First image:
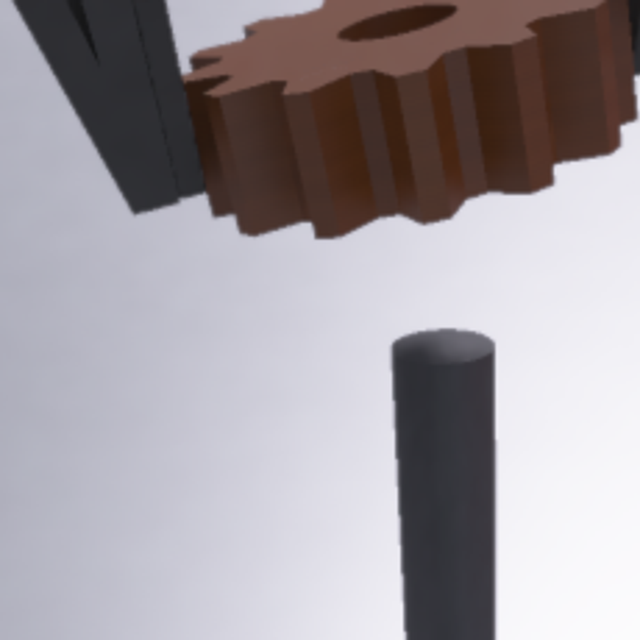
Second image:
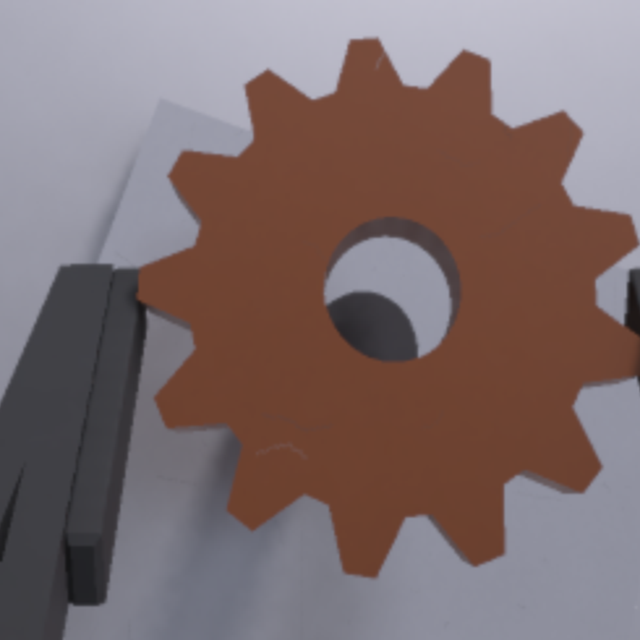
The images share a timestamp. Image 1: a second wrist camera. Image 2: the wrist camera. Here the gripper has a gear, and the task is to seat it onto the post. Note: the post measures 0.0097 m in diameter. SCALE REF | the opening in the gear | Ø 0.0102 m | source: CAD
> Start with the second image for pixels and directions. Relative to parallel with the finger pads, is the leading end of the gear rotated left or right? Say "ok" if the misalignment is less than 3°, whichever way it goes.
ok
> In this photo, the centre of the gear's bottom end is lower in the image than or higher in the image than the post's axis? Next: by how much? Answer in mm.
3 mm higher
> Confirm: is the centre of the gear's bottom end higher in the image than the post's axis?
Yes
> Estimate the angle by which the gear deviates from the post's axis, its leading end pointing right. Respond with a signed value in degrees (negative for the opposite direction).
9.2
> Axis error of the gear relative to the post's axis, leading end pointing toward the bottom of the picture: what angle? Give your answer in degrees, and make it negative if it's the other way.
0.7
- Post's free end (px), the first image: (442, 346)
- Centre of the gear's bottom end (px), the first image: (421, 159)
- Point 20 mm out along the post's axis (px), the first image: (436, 99)
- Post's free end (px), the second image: (364, 349)
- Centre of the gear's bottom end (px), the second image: (387, 303)
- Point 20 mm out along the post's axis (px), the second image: (412, 331)
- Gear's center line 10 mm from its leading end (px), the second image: (392, 288)
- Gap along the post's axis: 15 mm
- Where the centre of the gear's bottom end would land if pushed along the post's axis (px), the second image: (353, 318)
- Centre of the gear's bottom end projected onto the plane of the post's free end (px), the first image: (427, 338)
